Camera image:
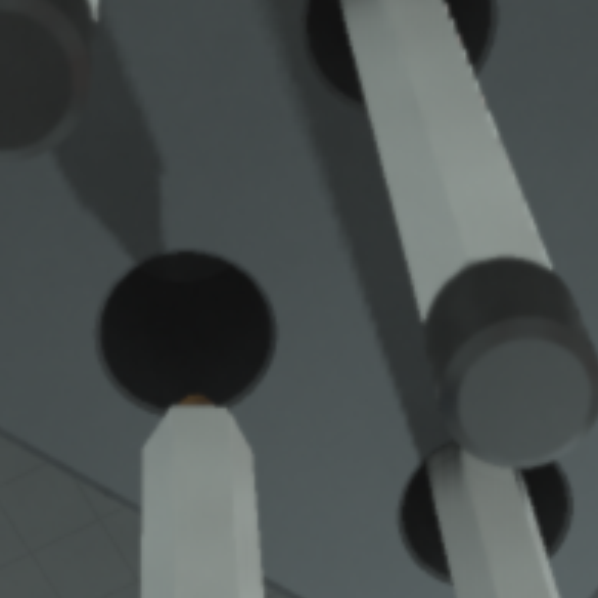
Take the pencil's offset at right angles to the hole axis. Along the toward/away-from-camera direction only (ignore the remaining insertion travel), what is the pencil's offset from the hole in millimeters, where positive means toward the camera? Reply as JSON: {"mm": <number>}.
{"mm": -2.9}
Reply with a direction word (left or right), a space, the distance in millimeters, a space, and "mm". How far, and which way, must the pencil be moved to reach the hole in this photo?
left 0.8 mm
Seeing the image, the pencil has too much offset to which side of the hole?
The right
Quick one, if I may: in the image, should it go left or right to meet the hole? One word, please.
left
